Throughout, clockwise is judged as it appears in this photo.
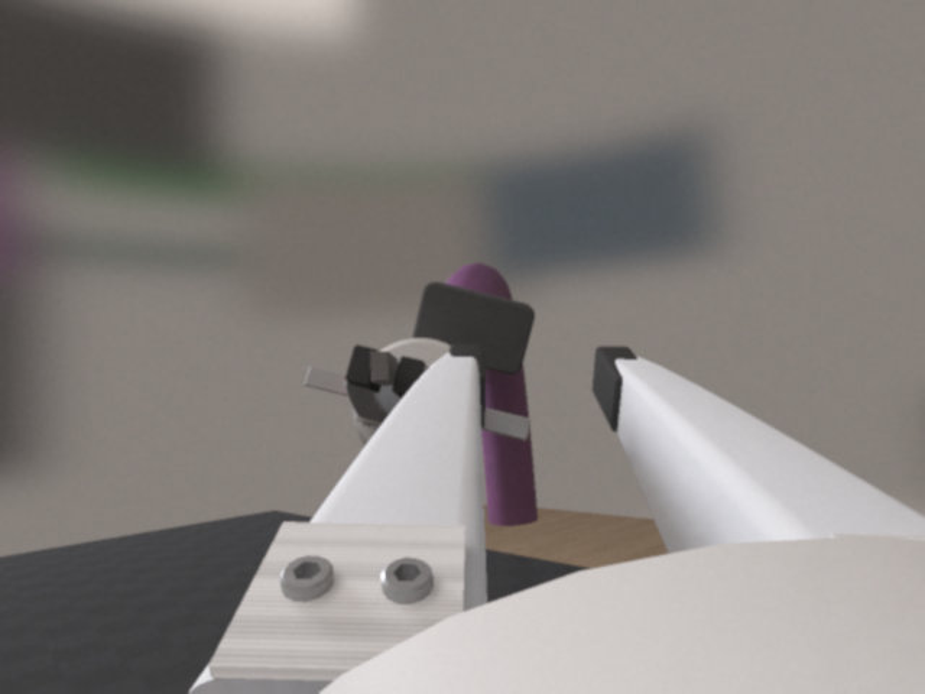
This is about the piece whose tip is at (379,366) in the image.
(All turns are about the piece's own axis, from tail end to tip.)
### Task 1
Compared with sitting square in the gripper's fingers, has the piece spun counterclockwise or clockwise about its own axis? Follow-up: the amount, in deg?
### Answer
Counterclockwise, 18 deg
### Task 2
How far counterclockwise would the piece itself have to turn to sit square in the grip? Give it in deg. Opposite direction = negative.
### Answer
-18
